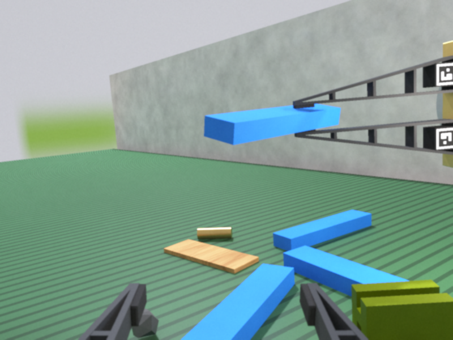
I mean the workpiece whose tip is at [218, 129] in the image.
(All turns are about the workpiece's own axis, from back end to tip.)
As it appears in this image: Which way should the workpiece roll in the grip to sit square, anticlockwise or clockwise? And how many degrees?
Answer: Anticlockwise, 11.5°

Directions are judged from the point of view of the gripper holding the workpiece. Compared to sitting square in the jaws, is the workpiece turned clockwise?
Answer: No

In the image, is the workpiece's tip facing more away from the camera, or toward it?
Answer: Toward
